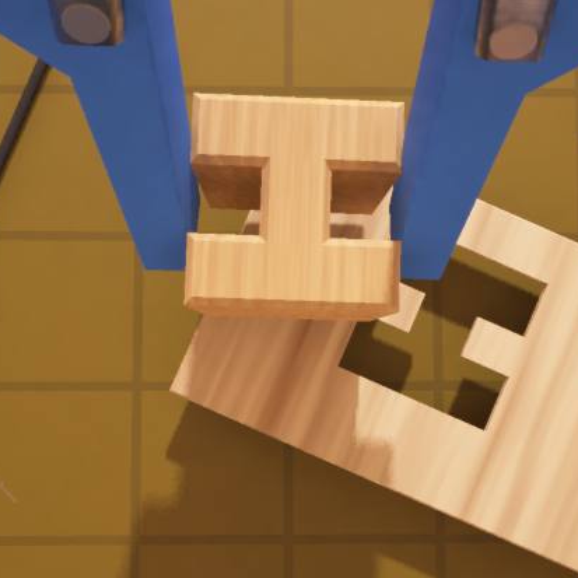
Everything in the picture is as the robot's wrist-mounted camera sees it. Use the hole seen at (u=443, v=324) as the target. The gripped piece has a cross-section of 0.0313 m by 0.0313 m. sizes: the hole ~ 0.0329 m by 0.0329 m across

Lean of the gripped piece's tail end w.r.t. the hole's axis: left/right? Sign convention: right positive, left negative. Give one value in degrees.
1

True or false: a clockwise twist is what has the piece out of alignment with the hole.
False

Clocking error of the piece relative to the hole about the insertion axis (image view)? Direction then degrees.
CCW 22 deg

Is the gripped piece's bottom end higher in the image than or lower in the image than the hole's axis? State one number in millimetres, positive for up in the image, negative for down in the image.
16.5

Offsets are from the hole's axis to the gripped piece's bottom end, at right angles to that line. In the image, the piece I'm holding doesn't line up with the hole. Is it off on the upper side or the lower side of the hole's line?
upper
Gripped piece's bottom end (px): x=290, y=238
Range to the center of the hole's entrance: 16.3 cm
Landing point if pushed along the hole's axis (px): x=290, y=244
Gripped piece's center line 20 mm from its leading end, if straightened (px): x=290, y=221
